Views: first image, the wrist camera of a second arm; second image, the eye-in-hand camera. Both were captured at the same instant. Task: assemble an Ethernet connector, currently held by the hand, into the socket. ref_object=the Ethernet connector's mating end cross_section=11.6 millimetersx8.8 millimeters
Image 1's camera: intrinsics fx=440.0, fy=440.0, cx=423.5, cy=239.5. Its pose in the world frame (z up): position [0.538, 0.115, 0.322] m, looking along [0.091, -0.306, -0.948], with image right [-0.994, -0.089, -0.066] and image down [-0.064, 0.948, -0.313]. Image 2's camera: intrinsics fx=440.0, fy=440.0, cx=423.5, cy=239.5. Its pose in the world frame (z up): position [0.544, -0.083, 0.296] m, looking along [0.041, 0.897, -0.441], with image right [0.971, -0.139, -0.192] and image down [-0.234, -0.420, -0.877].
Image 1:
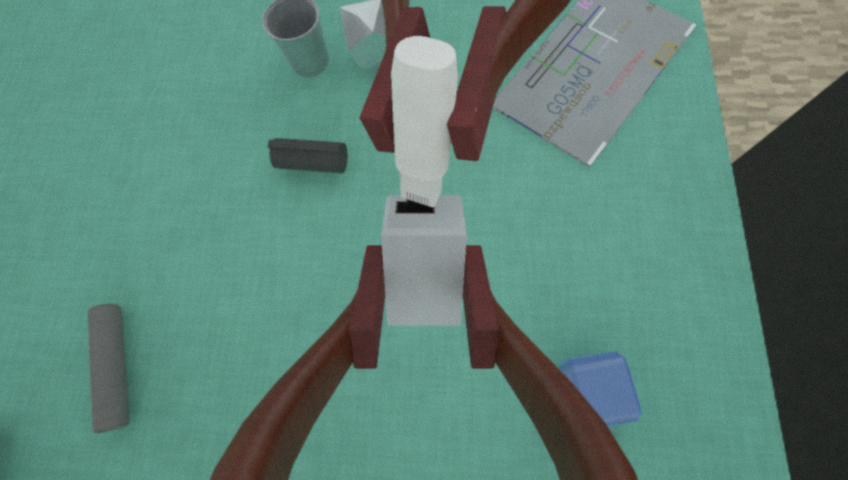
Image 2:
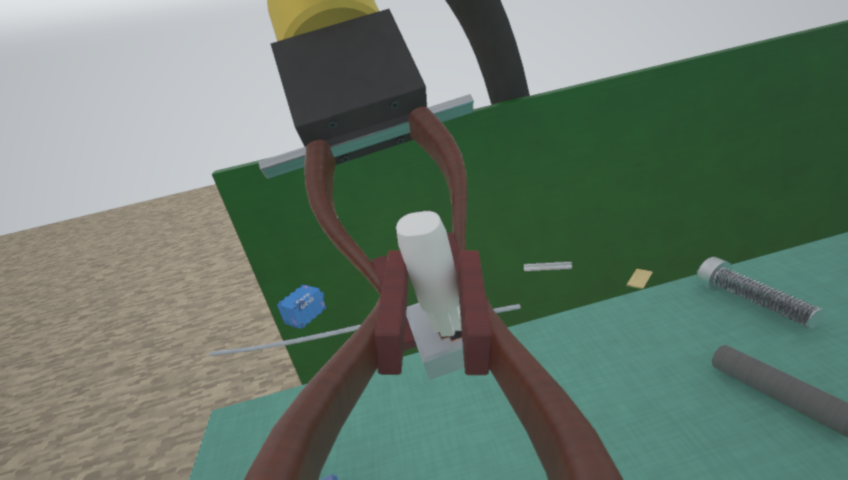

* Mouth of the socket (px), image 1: [415, 207]
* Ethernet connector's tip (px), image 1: [421, 195]
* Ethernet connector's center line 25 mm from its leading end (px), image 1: [422, 140]
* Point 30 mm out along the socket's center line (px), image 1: [414, 120]
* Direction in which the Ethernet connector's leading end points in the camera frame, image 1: [-0.02, 0.53, 0.85]
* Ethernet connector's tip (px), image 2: [448, 324]
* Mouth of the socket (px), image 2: [452, 325]
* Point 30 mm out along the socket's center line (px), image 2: [451, 300]
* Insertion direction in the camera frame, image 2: [0.07, 0.45, 0.89]
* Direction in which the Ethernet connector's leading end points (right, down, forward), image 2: [0.22, 0.73, 0.65]
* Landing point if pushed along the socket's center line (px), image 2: [448, 327]
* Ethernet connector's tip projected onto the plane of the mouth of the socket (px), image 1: [421, 206]
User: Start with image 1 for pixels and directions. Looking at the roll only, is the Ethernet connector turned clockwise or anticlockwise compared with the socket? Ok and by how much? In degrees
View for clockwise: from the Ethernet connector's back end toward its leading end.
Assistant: 20 degrees clockwise
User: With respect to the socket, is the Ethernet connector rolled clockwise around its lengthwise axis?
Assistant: Yes
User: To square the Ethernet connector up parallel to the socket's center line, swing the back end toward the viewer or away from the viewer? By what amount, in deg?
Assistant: 22 degrees away
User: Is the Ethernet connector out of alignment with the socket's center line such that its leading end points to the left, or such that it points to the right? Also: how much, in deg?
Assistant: 1 degree left
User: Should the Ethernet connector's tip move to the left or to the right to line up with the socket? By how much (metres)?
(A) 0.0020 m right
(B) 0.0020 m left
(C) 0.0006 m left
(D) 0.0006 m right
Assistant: B
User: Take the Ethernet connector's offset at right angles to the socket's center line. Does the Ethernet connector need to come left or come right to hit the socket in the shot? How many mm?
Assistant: Left, 2.0 mm
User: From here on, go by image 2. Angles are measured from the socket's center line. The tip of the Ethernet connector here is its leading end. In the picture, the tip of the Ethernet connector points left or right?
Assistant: right
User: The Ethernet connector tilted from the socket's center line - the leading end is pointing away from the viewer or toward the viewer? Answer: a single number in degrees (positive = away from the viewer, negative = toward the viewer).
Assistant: -21
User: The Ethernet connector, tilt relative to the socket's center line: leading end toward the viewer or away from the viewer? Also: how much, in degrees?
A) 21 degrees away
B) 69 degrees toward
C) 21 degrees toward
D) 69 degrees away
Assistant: C
